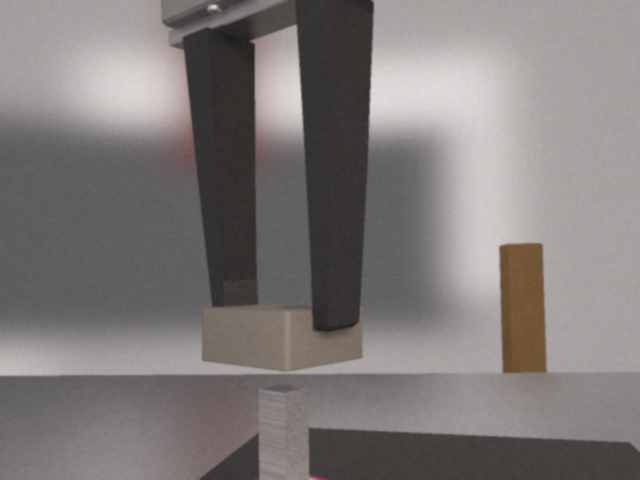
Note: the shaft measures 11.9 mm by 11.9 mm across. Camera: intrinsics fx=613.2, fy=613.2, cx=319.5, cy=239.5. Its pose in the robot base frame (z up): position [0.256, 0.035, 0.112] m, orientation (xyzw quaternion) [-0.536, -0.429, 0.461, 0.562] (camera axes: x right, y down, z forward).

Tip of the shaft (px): (283, 388)
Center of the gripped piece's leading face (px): (283, 359)
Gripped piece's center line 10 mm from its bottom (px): (283, 329)
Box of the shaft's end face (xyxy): [258, 384, 308, 393]
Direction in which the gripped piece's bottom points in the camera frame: [0.00, 1.00, -0.06]
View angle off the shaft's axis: 79.8 degrees
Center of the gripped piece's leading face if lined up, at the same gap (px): (283, 358)
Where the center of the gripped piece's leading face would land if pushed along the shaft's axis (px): (283, 389)

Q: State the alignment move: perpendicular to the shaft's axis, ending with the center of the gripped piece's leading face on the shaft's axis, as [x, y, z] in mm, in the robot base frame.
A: [-1.3, 0.2, 0.0]

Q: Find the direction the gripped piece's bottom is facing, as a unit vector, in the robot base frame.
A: [0.00, -0.01, -1.00]

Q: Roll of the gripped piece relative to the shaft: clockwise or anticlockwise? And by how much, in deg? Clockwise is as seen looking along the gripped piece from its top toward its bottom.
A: 0.0 degrees

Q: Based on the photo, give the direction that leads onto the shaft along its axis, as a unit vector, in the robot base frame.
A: [0.00, 0.00, -1.00]

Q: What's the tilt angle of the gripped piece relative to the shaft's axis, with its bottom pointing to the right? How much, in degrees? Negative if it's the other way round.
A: -0.5

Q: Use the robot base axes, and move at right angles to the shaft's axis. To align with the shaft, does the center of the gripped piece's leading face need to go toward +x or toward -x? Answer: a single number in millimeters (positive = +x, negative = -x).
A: -1.3
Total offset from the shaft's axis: 1.4 mm
